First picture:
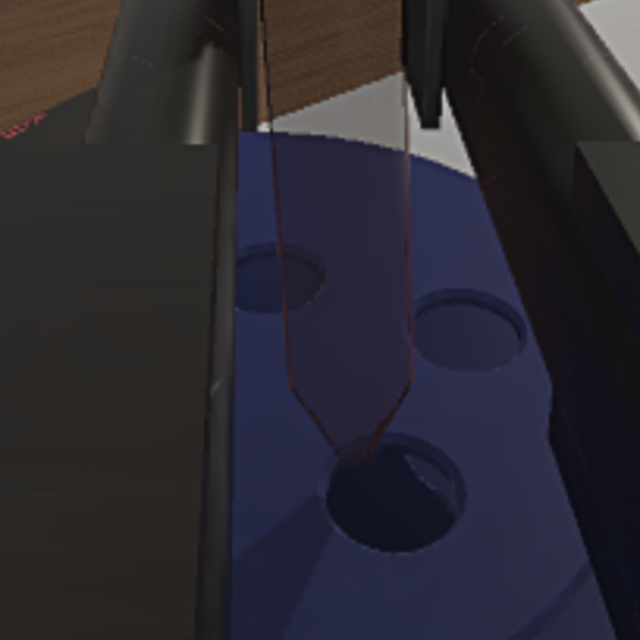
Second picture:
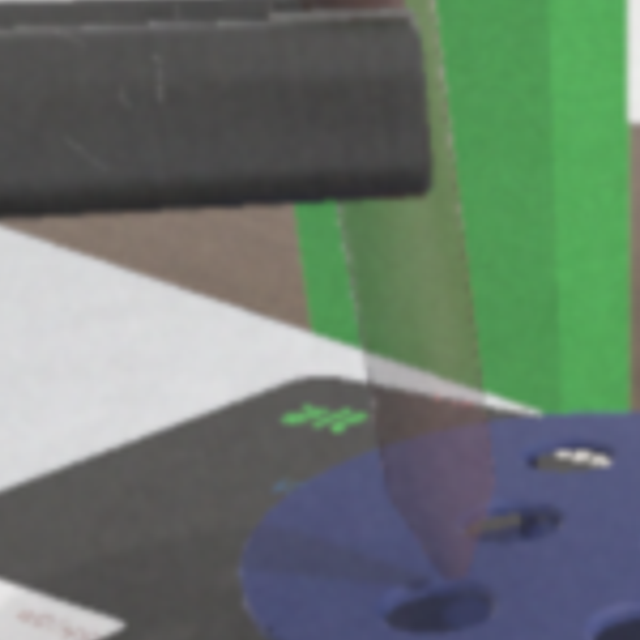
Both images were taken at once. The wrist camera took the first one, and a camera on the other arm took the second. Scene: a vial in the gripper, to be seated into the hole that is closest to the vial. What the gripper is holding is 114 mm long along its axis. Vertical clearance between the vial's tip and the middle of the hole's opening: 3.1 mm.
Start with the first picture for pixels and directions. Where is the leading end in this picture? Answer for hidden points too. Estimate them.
x=353, y=455

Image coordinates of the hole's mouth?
x=391, y=489

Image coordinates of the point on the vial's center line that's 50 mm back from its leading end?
x=341, y=185

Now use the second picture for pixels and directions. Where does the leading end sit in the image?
x=454, y=574

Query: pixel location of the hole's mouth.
x=437, y=604

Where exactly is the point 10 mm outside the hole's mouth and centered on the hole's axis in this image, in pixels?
x=432, y=553

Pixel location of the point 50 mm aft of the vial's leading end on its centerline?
x=411, y=290

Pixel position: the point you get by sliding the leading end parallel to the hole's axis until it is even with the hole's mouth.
x=455, y=589

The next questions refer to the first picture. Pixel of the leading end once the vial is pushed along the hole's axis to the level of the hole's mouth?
x=354, y=470

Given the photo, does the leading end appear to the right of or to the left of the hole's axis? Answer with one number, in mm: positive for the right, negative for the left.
-5.6

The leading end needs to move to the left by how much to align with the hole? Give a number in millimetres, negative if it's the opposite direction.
-5.6

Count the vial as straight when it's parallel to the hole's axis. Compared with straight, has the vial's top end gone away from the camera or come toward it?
Toward

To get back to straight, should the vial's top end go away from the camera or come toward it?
Away

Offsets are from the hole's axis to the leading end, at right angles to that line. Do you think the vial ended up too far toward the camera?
No

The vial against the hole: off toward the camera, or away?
away
